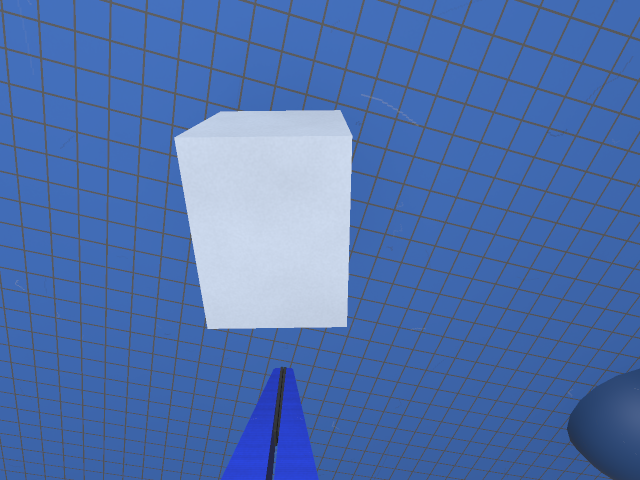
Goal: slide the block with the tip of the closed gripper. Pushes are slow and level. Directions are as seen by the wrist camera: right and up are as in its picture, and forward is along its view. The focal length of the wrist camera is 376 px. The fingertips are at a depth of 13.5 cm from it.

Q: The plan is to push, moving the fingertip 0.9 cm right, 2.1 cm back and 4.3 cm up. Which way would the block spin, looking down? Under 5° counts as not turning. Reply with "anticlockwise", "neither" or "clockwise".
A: anticlockwise
